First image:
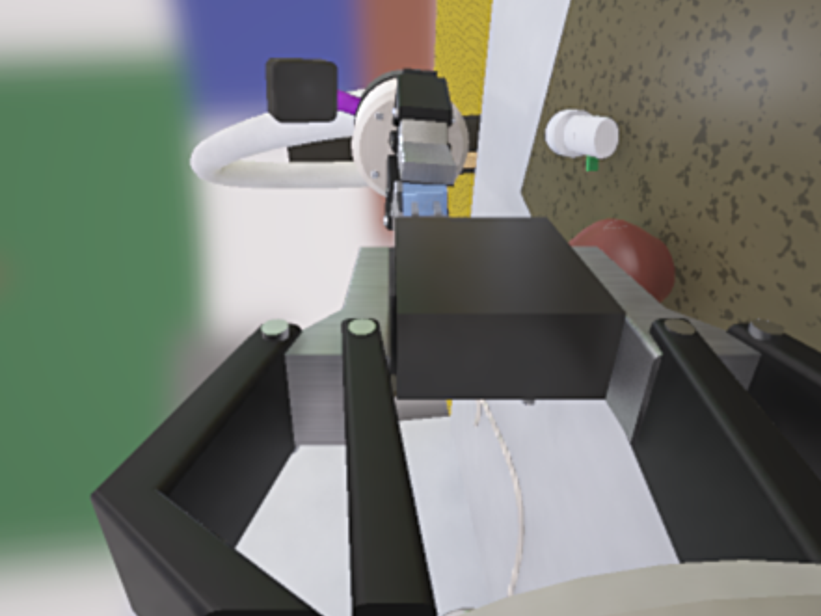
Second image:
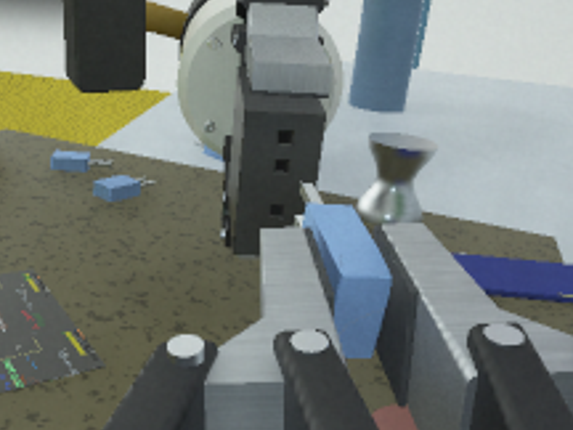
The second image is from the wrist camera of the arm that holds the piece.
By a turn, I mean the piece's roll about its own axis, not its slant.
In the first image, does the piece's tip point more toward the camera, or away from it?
toward
